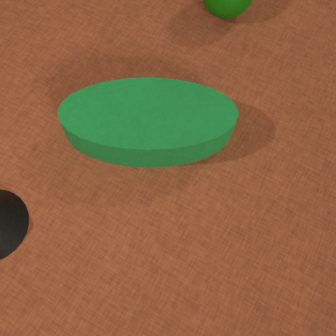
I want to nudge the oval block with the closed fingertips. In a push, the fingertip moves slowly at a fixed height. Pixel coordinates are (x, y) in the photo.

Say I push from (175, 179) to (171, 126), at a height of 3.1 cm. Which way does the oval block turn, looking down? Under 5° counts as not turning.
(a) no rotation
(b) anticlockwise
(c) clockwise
b
